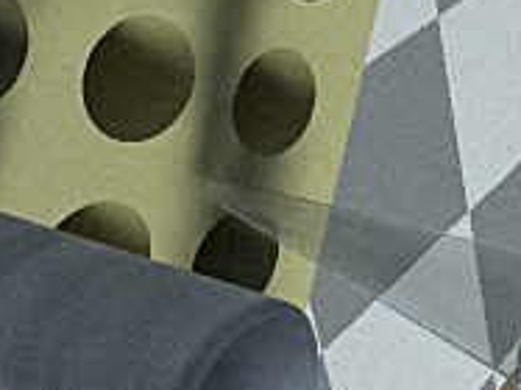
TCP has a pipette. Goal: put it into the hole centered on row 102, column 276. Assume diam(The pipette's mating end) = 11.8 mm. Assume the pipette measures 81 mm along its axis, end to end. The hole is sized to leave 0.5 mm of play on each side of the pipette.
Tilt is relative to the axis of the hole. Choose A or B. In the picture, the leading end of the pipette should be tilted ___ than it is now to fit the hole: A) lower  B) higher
A
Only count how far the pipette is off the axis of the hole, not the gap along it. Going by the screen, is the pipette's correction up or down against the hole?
The correction is up on the screen.
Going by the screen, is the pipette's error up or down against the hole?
The error is down on the screen.
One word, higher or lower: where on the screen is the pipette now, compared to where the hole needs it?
lower
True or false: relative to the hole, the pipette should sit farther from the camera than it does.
True
